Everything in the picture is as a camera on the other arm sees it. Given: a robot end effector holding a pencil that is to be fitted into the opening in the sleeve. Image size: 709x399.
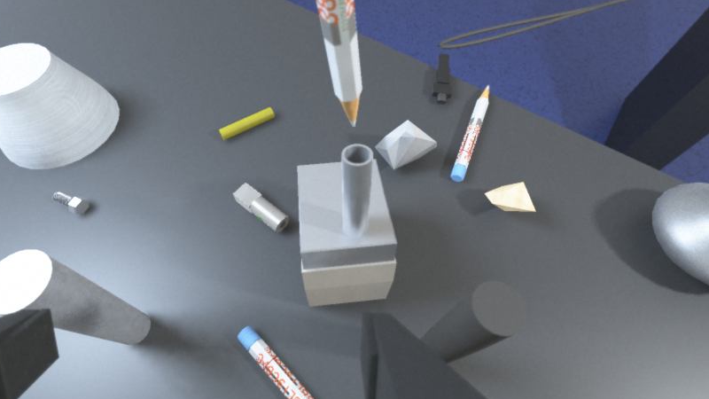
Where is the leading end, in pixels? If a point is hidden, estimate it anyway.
(353, 126)
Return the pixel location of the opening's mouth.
(357, 154)
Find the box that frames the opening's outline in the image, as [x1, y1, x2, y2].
[344, 145, 370, 163]
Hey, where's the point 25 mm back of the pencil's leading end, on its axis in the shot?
(348, 88)
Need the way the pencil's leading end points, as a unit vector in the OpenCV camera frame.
[0.13, 0.46, 0.88]
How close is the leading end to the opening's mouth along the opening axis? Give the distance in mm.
8.7 mm
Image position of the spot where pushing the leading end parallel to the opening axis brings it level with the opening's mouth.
(353, 140)
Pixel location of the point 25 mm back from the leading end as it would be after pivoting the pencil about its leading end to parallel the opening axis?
(354, 76)
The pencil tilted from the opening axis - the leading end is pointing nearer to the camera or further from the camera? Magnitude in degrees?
16° further
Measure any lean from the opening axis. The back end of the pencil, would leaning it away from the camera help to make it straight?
Yes
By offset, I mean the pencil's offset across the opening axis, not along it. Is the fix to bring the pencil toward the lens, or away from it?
Toward the lens, 9.5 mm.
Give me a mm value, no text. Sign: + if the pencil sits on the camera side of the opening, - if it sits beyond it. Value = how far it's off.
-9.5
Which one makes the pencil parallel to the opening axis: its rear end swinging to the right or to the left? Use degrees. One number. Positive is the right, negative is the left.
5
